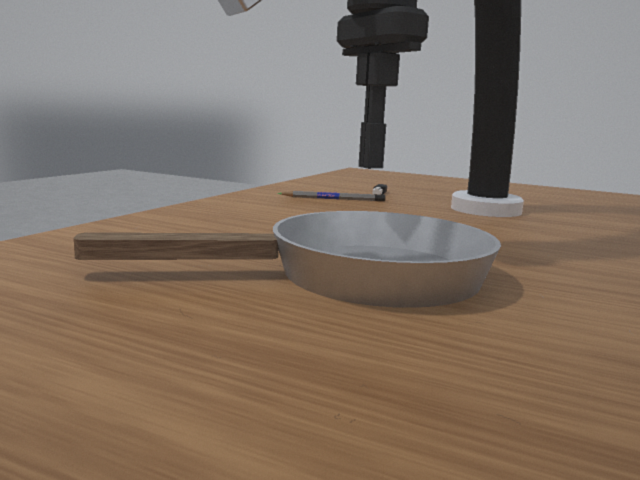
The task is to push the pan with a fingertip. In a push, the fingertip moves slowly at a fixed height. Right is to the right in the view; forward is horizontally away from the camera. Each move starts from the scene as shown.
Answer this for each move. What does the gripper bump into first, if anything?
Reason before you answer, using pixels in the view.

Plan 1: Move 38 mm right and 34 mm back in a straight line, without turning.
Path of the gripper's tip: (370, 167) to (422, 174)
Height above the table: 73 mm to 73 mm
Nothing is in the way.
Answer: Nothing

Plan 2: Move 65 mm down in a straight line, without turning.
Path of the gripper's tip: (370, 167) to (365, 240)
Height above the table: 73 mm to 8 mm
After 41 mm, a finger hits the pan at (370, 212).
Answer: The pan

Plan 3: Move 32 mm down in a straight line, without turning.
Path of the gripper's tip: (370, 167) to (368, 204)
Height above the table: 73 mm to 41 mm
Nothing is in the way.
Answer: Nothing
